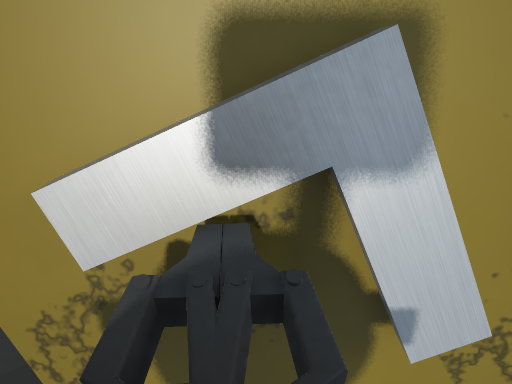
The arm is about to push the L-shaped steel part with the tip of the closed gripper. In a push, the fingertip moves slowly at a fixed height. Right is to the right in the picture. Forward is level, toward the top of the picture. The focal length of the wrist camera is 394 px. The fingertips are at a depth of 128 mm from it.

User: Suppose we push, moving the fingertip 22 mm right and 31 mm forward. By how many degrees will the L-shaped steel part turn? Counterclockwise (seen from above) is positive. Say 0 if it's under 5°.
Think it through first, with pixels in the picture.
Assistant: The push goes from (224, 239) to (296, 144).
In the picture, it goes mostly up.
The center of mass is at (305, 194).
The push's line passes left of the center of mass.
Pushing up, left of the center of mass, turns it clockwise.
Answer: -19

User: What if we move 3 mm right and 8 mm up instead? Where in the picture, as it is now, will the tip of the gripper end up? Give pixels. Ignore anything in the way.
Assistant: (231, 250)

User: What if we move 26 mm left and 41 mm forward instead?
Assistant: (131, 111)
